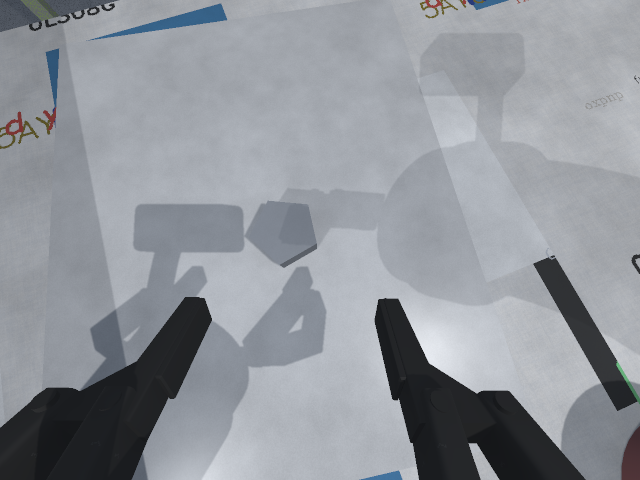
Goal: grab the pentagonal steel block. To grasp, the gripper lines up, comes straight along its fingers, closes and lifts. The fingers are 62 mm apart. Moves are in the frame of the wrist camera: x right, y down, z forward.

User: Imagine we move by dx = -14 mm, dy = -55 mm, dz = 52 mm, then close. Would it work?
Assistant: No.

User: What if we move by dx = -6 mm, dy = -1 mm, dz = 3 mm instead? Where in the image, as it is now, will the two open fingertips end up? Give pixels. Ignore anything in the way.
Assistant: (197, 302) and (358, 303)

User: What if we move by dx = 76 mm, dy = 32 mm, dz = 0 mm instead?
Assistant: (412, 395) and (579, 396)
